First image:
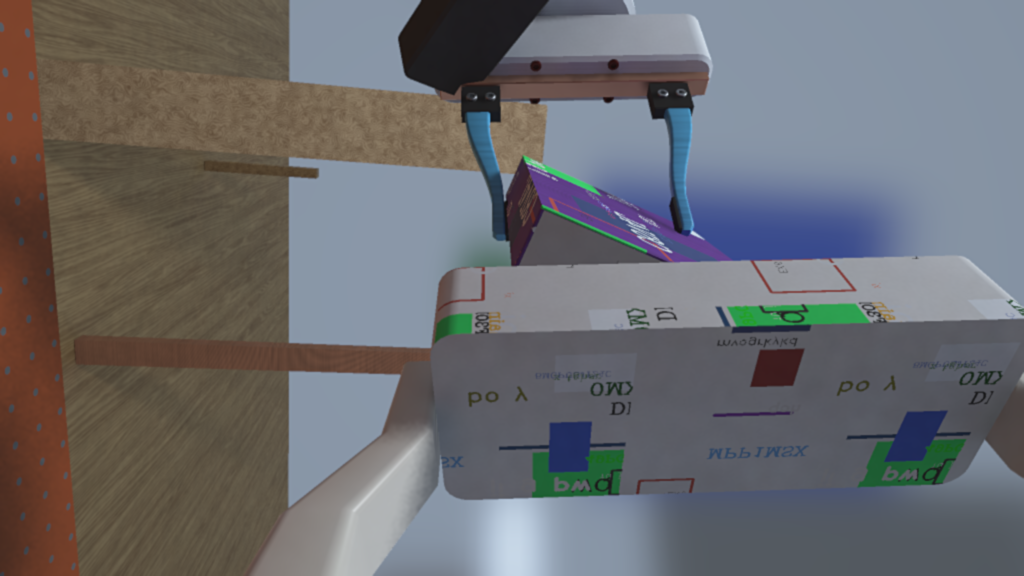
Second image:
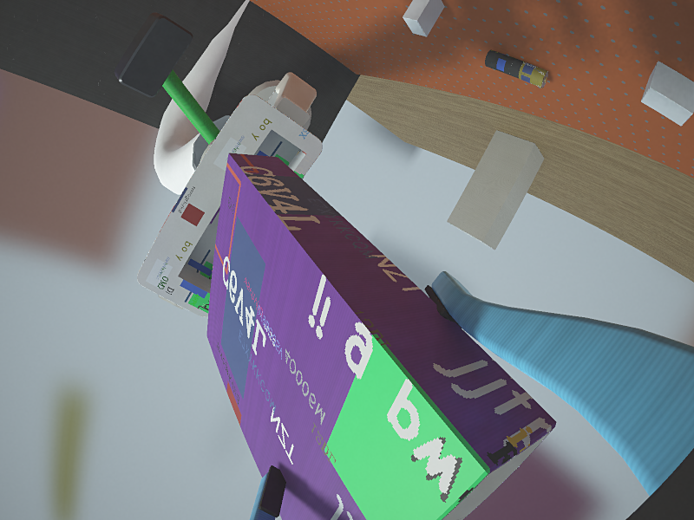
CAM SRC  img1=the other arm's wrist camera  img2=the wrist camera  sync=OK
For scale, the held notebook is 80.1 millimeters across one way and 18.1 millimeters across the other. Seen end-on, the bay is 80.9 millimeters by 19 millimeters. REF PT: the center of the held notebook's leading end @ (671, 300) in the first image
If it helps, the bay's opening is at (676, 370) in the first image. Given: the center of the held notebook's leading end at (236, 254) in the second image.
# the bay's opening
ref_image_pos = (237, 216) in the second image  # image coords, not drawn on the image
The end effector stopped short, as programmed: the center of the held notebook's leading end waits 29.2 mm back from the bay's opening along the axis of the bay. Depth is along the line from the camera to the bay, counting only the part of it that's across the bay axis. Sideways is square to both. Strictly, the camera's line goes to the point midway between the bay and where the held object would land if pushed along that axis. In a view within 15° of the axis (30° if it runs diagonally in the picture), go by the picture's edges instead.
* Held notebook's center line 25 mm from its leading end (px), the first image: (648, 272)
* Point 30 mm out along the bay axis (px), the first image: (648, 289)
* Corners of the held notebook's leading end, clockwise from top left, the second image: (229, 153), (276, 157), (244, 330), (207, 334)
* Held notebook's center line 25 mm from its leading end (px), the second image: (255, 292)
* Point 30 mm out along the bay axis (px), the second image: (238, 239)
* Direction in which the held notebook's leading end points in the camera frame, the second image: [-0.48, -0.52, 0.71]
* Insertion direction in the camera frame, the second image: [-0.26, -0.40, 0.88]
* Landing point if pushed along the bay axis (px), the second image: (236, 230)
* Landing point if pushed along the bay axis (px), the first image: (702, 379)
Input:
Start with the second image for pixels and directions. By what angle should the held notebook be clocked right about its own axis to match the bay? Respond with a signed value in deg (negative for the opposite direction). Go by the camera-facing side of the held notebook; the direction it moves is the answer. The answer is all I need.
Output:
25
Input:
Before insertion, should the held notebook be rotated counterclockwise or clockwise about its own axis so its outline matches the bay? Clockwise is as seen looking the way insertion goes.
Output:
Clockwise
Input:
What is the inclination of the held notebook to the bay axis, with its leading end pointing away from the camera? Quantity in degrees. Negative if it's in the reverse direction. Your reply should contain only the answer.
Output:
-9
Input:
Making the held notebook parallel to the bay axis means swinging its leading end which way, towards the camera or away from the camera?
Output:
Away
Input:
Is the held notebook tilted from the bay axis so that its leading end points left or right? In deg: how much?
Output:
15 deg left
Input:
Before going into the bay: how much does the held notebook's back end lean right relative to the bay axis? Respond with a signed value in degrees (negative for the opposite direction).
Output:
15
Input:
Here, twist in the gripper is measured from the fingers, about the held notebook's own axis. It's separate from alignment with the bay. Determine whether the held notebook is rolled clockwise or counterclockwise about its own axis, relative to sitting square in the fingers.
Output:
Counterclockwise
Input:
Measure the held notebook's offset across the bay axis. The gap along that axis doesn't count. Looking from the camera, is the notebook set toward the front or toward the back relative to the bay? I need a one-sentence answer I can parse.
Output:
It is set toward the back.
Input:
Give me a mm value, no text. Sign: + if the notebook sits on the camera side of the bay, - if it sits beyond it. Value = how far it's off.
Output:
-6.5
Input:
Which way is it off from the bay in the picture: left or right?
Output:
Left
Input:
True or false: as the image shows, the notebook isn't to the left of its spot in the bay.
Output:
False
